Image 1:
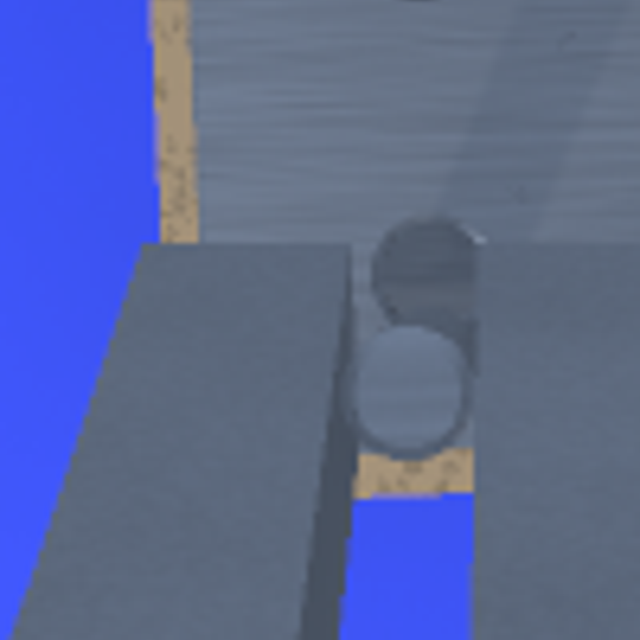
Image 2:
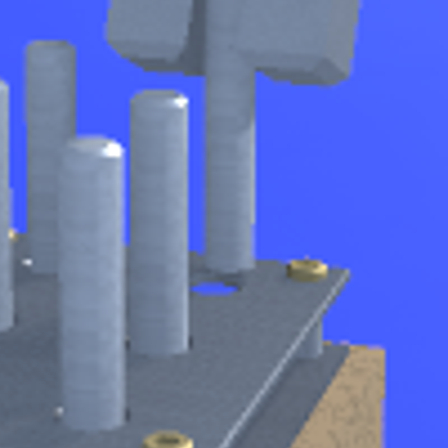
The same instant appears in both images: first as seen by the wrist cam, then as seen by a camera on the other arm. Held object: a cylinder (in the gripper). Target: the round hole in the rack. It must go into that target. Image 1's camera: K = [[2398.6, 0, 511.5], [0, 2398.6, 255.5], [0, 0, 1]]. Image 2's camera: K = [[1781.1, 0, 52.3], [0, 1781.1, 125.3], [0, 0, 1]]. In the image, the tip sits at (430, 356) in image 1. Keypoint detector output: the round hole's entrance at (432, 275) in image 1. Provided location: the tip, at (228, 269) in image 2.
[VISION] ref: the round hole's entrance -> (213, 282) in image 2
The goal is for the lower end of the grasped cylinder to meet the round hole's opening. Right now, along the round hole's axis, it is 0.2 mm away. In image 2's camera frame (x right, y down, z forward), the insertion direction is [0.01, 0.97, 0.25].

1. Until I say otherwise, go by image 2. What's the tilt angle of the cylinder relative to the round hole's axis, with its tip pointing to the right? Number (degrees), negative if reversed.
0

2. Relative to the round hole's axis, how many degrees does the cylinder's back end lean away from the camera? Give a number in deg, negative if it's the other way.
0

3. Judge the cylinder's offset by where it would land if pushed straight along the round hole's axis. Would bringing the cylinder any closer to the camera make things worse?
No
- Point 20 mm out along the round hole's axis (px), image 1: (425, 279)
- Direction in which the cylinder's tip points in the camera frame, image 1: [-0.01, 0.00, 1.00]
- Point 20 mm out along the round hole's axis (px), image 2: (214, 152)
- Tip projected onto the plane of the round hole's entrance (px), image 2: (228, 270)
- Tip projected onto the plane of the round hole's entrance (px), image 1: (430, 356)
